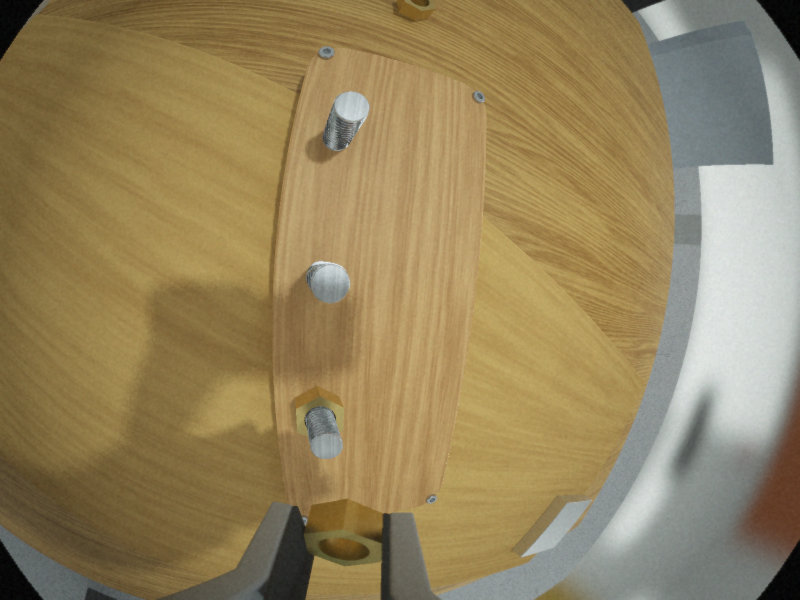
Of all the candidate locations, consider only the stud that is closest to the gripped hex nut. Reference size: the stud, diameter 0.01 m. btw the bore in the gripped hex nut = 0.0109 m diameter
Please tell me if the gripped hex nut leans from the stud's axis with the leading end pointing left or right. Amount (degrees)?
20.4° right
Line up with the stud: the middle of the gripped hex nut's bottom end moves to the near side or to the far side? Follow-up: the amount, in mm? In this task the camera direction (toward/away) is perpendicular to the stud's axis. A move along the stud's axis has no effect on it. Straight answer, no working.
3.7 mm to the near side
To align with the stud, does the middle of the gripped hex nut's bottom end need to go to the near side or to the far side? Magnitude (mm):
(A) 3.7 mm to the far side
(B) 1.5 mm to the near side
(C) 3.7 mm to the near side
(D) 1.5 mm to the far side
C
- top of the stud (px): (327, 447)
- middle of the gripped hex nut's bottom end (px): (347, 520)
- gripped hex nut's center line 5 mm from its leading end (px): (345, 537)
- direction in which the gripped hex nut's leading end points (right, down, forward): [-0.02, -0.22, 0.98]
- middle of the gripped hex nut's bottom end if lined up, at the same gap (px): (346, 510)
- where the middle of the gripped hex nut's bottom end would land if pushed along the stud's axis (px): (328, 456)
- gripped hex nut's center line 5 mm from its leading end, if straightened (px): (353, 536)
